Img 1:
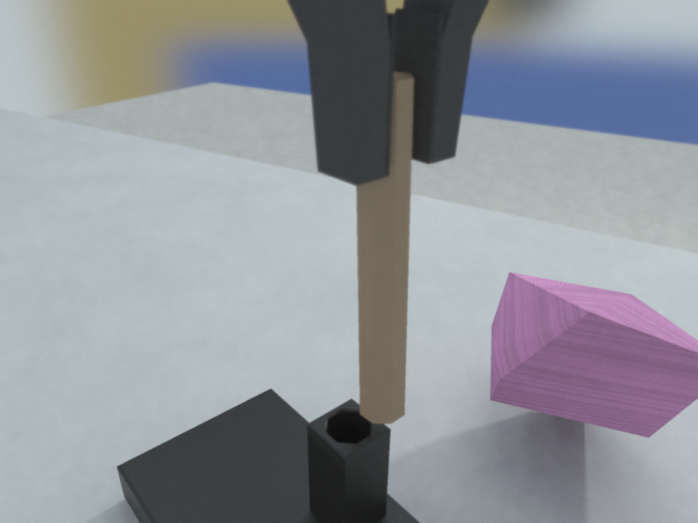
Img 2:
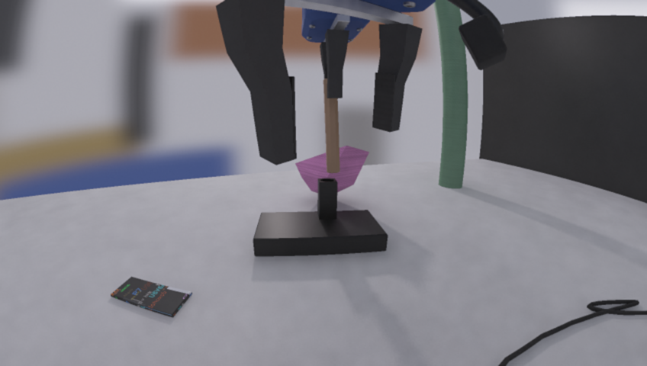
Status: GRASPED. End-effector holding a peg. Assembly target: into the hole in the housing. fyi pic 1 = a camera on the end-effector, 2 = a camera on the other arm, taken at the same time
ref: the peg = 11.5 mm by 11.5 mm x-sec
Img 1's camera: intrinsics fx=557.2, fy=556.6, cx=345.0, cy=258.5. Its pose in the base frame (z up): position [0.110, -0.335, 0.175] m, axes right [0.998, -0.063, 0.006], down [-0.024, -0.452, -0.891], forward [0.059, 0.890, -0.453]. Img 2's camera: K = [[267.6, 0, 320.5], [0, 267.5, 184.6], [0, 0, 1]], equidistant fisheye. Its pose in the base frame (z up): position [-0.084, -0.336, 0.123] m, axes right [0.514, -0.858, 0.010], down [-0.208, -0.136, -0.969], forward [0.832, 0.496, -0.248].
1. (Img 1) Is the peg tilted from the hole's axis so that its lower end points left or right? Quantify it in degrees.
right, 2 deg

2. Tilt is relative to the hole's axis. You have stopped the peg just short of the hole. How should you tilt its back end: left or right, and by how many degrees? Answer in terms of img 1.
Right, 2°

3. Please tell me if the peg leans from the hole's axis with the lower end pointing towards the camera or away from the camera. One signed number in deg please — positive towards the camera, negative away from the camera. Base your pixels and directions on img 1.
2

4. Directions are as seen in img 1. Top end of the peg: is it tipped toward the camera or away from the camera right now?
away

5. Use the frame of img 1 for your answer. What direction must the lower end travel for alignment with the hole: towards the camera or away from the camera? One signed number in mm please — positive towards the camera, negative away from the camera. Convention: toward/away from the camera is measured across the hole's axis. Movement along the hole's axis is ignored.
0

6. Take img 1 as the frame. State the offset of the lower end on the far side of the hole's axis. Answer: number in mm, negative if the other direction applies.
0

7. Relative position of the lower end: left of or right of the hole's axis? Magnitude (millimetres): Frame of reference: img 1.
right, 9 mm

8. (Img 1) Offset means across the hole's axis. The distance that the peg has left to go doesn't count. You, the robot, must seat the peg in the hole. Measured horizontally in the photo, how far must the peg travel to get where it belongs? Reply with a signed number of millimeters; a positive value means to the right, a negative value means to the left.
-9 mm
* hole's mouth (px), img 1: (348, 425)
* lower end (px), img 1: (382, 409)
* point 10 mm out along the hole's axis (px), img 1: (349, 396)
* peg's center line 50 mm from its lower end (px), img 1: (383, 232)
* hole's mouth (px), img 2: (327, 180)
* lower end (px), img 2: (333, 172)
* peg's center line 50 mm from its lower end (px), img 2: (331, 116)
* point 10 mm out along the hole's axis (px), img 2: (327, 169)
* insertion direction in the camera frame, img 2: [-0.01, 0.97, 0.25]
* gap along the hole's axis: 6 mm
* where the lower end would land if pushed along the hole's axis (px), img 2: (333, 178)
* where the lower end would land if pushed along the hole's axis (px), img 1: (381, 426)
